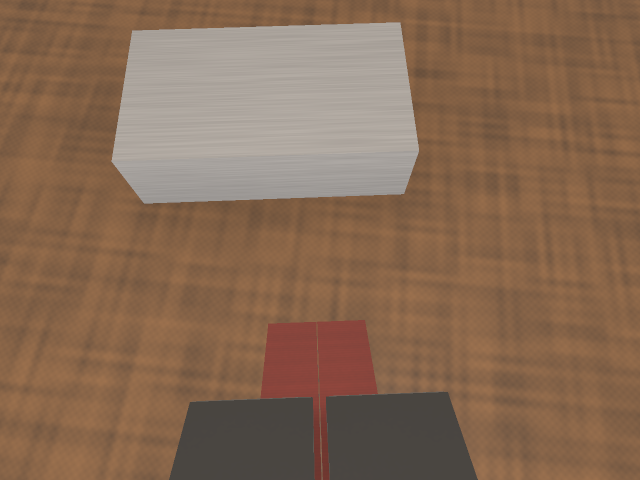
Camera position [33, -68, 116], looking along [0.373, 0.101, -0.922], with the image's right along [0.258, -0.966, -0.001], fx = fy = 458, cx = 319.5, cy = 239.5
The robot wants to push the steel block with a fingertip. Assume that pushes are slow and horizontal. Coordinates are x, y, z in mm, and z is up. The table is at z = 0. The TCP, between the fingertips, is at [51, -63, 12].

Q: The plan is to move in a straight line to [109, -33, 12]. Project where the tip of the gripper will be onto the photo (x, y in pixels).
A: [268, 111]

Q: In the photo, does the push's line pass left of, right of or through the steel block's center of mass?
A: Through it

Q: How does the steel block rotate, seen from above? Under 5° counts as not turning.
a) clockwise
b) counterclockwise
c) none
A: c

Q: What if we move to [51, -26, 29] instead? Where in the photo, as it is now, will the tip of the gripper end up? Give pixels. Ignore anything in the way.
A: [140, 278]
